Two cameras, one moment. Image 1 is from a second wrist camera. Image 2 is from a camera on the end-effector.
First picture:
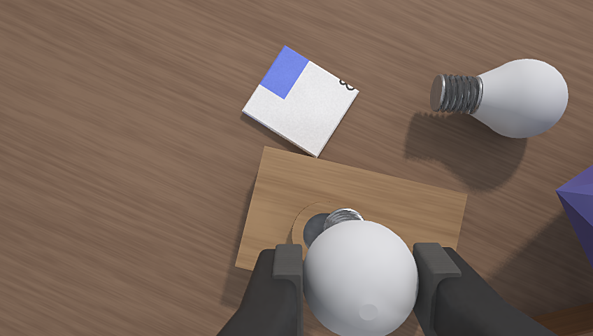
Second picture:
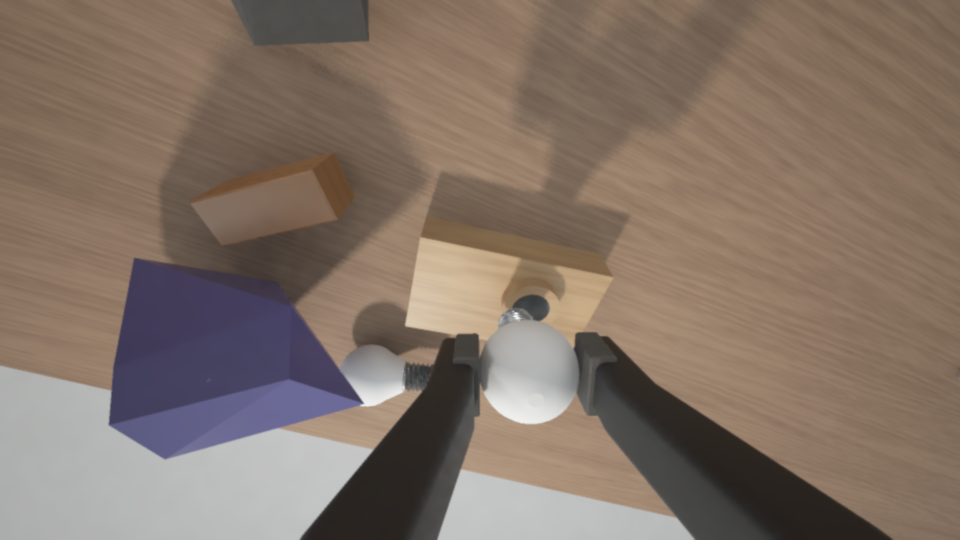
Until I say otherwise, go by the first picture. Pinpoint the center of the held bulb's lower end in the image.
(344, 227)
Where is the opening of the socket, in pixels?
(324, 234)
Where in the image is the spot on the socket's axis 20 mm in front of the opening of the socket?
(329, 241)
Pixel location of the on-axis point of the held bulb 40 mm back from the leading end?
(364, 298)
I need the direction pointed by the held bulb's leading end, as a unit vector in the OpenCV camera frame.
[0.00, -0.26, 0.97]
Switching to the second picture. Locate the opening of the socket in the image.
(530, 309)
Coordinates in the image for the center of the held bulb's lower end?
(515, 324)
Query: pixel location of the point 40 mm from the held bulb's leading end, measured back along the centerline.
(532, 388)
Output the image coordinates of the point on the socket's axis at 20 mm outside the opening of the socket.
(538, 349)
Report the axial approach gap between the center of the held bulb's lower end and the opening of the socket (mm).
5.1 mm
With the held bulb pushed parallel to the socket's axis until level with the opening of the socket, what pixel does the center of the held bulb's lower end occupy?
(514, 315)
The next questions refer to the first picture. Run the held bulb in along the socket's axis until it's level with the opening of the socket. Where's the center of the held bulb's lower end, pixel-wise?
(342, 226)
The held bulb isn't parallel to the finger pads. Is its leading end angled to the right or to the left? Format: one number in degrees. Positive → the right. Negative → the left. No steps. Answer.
0
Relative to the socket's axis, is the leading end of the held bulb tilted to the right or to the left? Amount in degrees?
0 degrees
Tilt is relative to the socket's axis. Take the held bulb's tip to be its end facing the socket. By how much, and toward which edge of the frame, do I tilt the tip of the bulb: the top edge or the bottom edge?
19° toward the bottom edge
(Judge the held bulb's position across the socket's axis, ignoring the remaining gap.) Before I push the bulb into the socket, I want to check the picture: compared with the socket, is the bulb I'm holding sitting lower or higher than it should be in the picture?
higher
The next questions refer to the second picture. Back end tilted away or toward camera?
toward
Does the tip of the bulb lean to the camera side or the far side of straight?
It leans to the far side, by 18°.
